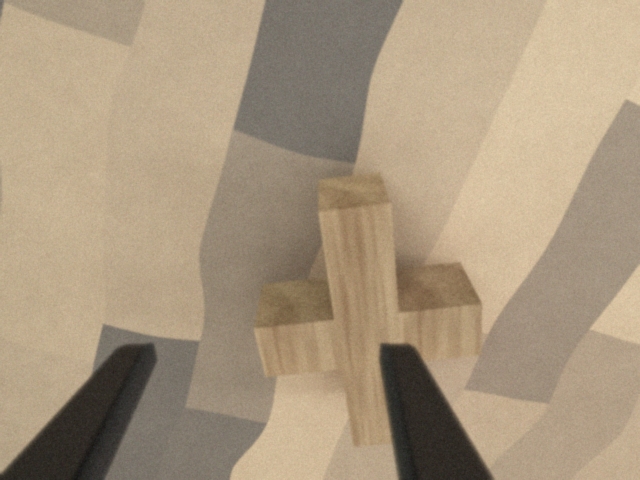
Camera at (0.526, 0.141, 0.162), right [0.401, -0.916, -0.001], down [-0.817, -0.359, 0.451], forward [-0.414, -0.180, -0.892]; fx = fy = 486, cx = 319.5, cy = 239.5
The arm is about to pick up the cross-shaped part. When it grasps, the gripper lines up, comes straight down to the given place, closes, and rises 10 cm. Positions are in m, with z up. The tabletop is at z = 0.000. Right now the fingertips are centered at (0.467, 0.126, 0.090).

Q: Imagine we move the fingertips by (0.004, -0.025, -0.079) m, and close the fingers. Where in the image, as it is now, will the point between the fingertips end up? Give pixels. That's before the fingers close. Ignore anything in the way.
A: (362, 213)

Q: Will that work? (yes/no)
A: yes

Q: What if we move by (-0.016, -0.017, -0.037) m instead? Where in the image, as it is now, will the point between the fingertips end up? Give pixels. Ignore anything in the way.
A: (318, 324)

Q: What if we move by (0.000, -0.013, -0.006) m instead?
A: (329, 350)

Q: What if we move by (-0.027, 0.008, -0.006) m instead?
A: (192, 407)

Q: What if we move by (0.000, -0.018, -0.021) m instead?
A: (347, 315)

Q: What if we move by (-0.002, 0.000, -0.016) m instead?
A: (271, 310)

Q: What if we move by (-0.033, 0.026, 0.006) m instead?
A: (82, 449)
